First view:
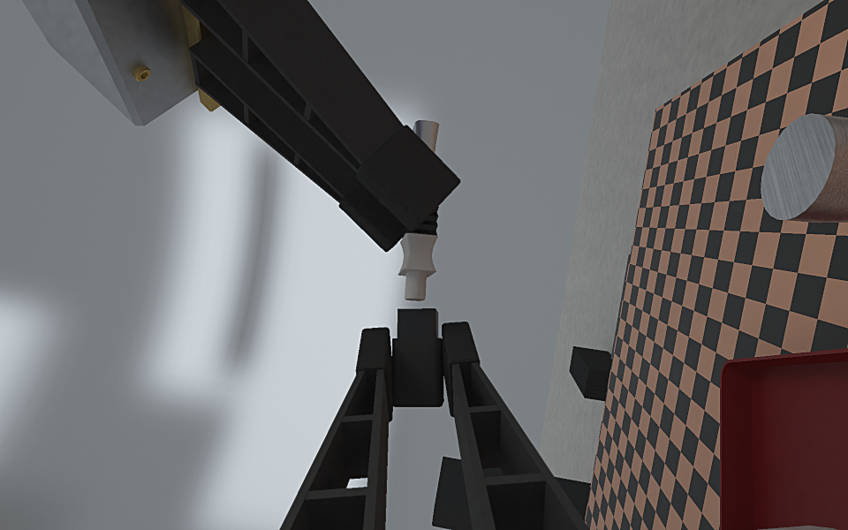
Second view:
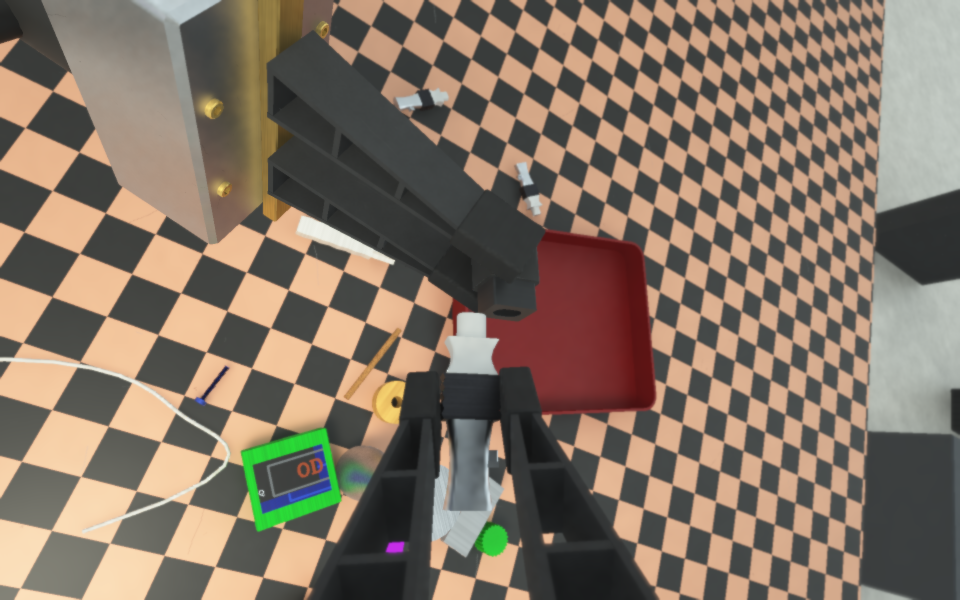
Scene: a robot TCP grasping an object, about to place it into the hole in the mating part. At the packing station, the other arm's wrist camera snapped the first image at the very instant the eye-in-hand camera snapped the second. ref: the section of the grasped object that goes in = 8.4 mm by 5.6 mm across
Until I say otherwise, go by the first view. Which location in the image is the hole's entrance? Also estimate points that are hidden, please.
(418, 310)

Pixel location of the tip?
(414, 299)

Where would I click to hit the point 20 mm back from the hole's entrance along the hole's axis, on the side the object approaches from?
(418, 248)

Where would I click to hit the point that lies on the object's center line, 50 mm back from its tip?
(424, 137)

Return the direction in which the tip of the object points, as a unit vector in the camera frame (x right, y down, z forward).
[-0.05, 0.98, -0.16]

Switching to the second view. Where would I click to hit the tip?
(471, 315)

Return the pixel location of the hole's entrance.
(507, 313)

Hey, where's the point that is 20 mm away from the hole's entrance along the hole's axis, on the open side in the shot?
(510, 378)

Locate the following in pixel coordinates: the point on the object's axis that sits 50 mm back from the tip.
(468, 500)

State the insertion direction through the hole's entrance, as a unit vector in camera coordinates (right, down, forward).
[-0.03, -0.93, 0.36]

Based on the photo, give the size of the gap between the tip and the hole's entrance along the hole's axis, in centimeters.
0.2 cm

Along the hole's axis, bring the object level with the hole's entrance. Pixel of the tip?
(471, 308)

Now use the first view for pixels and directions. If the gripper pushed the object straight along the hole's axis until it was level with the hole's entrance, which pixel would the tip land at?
(414, 307)

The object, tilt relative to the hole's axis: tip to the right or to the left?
left

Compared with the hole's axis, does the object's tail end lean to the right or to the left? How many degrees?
right, 3.4°

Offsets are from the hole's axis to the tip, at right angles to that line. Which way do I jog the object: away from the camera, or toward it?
away

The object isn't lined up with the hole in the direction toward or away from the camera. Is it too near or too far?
Too near

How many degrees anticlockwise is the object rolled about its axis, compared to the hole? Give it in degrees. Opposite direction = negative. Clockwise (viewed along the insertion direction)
15.3

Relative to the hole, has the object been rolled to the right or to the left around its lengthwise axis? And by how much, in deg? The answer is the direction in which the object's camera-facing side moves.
right, 15.3°

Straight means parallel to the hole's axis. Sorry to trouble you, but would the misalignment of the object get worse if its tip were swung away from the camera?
Yes

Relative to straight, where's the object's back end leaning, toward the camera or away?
It's leaning toward the camera.

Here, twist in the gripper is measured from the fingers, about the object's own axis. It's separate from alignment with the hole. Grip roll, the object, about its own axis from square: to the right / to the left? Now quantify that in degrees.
left, 10.1°
